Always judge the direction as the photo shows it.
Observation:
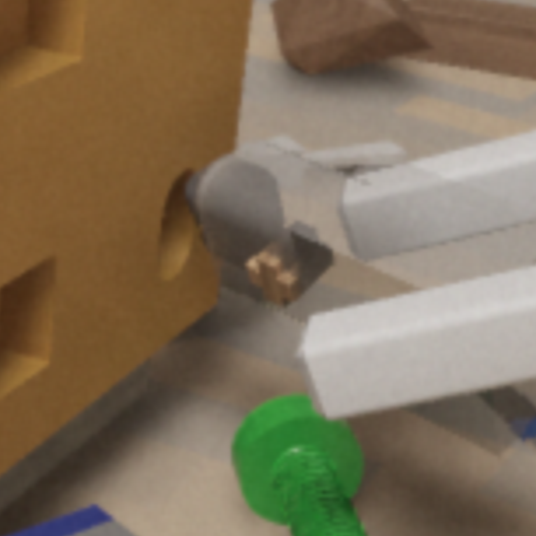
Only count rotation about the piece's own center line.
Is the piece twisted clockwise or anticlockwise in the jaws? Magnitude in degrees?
22° anticlockwise

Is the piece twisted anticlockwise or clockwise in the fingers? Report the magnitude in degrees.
22° anticlockwise
